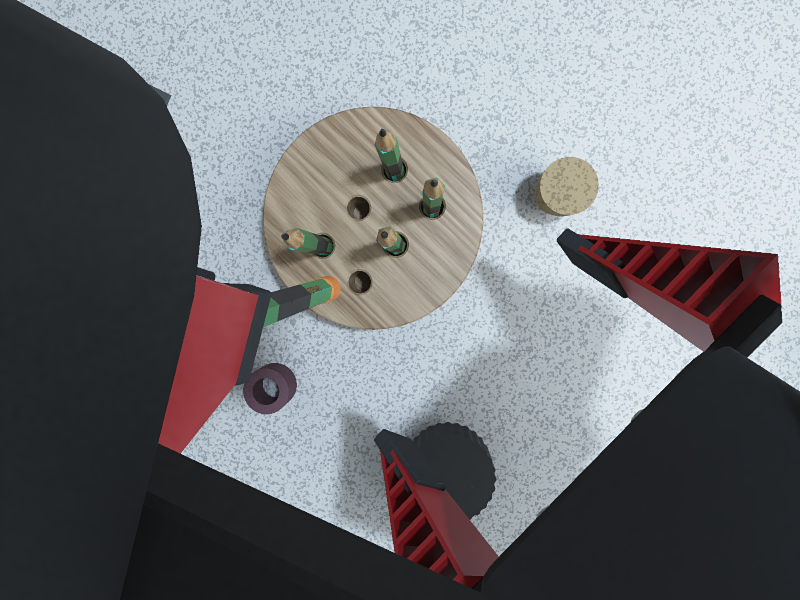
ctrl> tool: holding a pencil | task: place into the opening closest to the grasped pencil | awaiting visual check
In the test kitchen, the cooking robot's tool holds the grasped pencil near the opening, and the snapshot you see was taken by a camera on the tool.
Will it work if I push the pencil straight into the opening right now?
No. Swing the pencil's tail end 8° to the right and 4° toward the top of the picture, pivoting on its leading end. Shift the pencil 1 mm to the right. Then guide it straight in.
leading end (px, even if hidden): (329, 288)
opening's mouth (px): (359, 282)
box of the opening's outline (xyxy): [348, 270, 370, 293]
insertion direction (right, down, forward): [0.05, -0.05, 1.00]
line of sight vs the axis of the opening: 8°
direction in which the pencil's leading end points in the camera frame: [0.19, -0.13, 0.97]
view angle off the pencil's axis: 20°
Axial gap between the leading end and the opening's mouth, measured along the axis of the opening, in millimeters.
Unclear from nearly end-on: about 51 to 75 mm. A look from the side would settle it.
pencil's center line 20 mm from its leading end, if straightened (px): (316, 290)
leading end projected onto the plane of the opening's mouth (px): (356, 283)
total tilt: 9°
